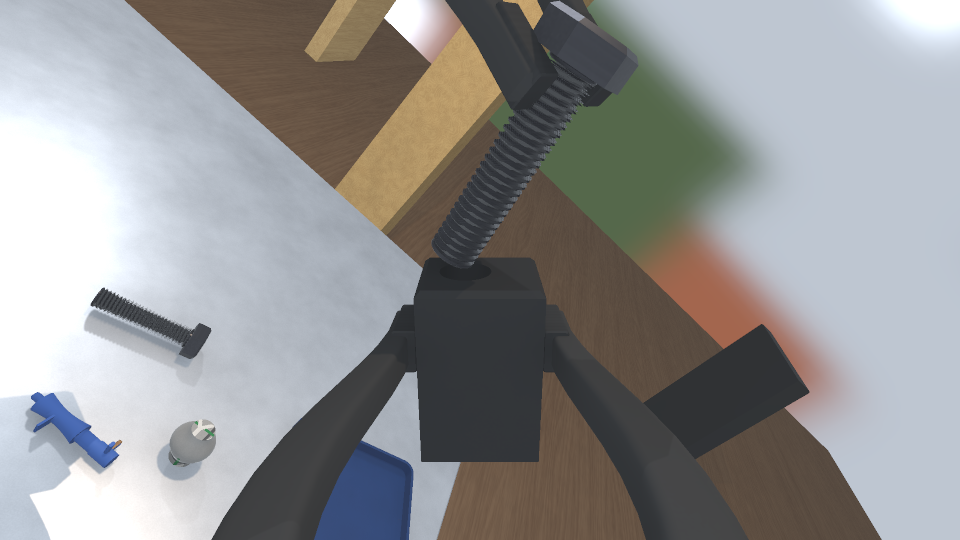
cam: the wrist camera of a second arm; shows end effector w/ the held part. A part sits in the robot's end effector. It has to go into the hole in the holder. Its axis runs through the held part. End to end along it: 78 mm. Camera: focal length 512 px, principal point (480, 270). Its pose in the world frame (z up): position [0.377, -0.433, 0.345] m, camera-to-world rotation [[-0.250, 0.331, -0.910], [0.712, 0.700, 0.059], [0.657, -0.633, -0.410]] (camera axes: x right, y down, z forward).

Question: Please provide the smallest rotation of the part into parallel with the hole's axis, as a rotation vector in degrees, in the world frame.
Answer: [33, -1, -1]
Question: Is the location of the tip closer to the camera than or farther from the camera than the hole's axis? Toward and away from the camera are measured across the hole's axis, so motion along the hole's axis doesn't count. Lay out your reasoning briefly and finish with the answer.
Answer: Tip at (451, 253), hole at (465, 271)
Gap along the axis ≈ 4.1 mm
Pushed straight in, it lands at (451, 265)
Its miss has a component of 6.0 px farther from the camera
Scale that way ≈ 1.05 px/mm
Offset = 6.0 / 1.05 = 5.7 mm
So: farther
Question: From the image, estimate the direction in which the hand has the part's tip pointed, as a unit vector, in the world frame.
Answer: [-0.02, 0.17, -0.98]
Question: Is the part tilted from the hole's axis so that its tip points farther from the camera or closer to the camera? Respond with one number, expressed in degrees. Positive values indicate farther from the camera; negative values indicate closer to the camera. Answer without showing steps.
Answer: 12
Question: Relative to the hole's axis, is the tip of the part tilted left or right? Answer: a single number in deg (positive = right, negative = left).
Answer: -31
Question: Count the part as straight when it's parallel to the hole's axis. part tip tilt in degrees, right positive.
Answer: -31
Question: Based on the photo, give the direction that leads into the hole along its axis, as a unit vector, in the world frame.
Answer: [0.00, 0.68, -0.73]
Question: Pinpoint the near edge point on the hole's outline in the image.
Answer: (466, 280)
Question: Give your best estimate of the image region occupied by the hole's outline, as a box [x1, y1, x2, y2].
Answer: [439, 262, 491, 280]
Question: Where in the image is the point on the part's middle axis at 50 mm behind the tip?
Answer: (538, 120)
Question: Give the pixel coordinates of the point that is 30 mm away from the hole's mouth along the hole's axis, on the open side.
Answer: (464, 176)
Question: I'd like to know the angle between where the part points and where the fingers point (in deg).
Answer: 70 degrees
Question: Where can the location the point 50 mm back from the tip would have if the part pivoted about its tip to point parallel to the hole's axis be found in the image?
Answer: (448, 90)
